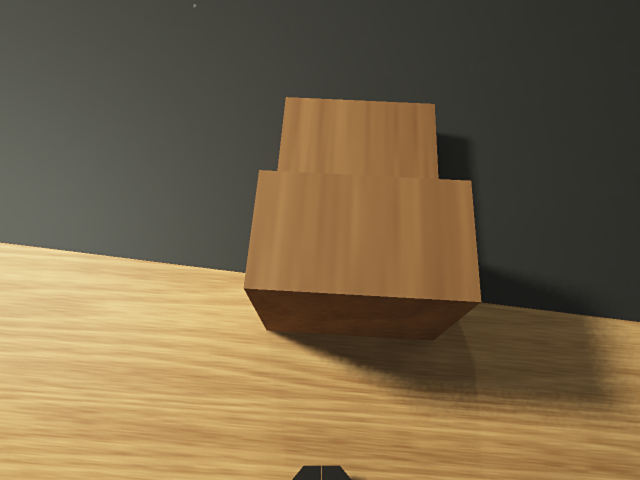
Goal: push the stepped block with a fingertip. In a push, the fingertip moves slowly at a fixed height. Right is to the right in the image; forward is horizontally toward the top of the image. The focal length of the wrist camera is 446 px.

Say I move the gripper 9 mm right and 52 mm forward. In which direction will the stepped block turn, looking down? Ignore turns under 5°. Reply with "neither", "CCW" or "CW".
neither

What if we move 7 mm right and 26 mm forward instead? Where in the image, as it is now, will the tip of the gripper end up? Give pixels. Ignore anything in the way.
(343, 375)
